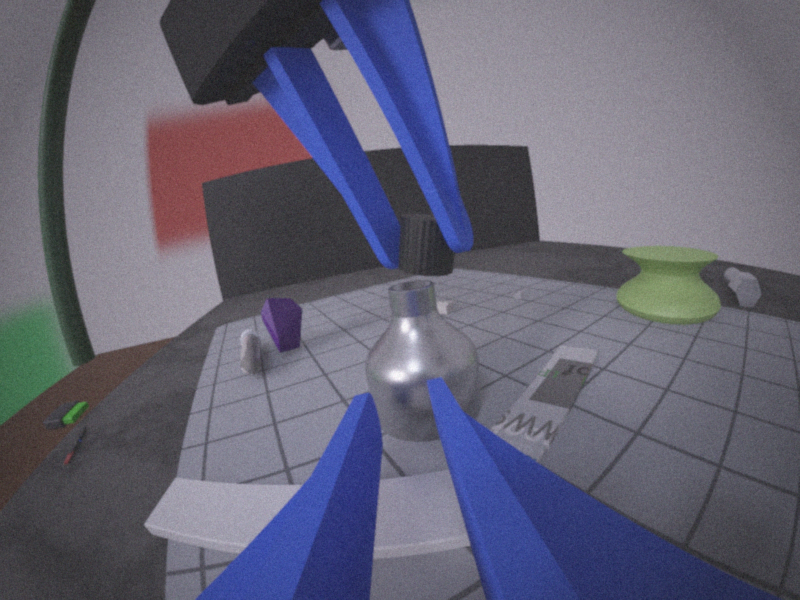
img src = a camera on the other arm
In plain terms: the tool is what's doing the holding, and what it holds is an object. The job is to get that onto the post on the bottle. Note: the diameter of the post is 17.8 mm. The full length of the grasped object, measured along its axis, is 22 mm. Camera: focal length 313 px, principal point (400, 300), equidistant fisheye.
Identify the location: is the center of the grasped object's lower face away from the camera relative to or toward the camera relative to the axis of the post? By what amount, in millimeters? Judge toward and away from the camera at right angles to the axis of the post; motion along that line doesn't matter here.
Away, 17.3 mm
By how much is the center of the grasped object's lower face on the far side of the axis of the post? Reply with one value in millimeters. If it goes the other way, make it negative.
+17.3
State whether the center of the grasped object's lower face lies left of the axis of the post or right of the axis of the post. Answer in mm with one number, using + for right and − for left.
+6.9
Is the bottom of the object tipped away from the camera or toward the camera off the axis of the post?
Away
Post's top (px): (410, 285)
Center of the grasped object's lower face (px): (425, 268)
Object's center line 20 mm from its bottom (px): (429, 222)
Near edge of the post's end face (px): (410, 290)
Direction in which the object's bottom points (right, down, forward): [-0.05, 0.93, 0.36]
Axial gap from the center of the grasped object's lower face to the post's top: 3.0 mm
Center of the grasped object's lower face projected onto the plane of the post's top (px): (426, 275)
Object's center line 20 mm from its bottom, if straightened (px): (419, 222)
